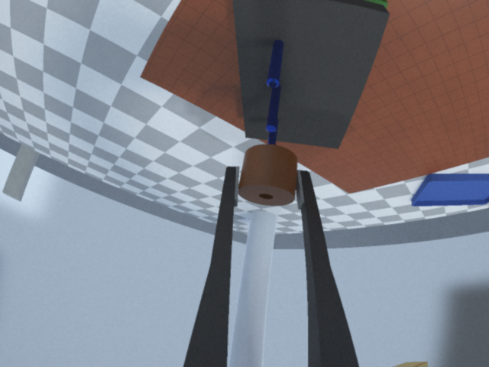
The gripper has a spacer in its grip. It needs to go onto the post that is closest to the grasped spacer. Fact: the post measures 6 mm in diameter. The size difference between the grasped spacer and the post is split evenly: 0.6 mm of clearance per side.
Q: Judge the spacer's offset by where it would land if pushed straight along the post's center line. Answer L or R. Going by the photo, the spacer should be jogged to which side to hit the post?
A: L
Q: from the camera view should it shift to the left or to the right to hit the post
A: to the left
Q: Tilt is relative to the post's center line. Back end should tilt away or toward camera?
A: toward
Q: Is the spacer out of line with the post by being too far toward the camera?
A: Yes
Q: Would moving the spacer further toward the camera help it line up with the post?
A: No
